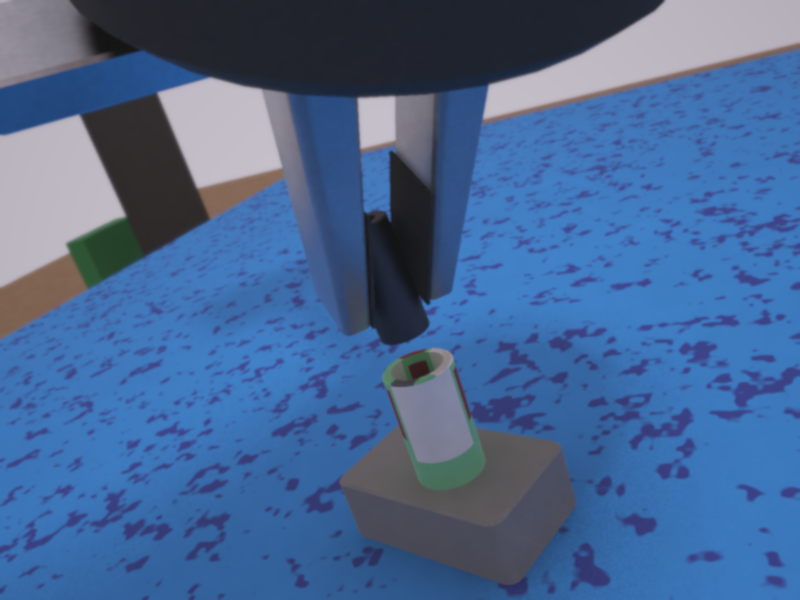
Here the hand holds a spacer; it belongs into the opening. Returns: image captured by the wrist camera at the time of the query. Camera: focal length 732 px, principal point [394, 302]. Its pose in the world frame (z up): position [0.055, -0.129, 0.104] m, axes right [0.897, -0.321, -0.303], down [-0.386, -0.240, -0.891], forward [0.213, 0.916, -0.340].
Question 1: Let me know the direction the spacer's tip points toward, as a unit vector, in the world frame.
[0.06, 0.01, -1.00]
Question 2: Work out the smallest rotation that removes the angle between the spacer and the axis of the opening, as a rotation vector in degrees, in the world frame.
[0, 3, 0]
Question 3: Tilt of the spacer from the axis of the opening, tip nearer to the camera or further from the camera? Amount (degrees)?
Further, 1.2°
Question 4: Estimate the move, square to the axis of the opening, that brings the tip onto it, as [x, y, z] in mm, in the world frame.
[0.0, 0.0, 0.0]
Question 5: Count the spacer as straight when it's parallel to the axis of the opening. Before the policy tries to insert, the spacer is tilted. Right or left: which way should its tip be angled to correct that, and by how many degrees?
Left, 3.3 degrees
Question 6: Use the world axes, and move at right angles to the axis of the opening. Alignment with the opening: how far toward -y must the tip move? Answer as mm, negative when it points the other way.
0.0
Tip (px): [405, 331]
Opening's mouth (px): [416, 365]
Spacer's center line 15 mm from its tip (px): [377, 264]
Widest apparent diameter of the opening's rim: 55 px
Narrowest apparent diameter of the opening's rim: 23 px
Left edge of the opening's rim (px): [390, 374]
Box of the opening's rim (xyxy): [390, 351, 443, 380]
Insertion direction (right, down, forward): [0.30, 0.89, 0.34]
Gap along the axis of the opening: 8.0 mm
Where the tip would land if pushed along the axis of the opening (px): [416, 365]
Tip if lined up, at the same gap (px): [405, 331]
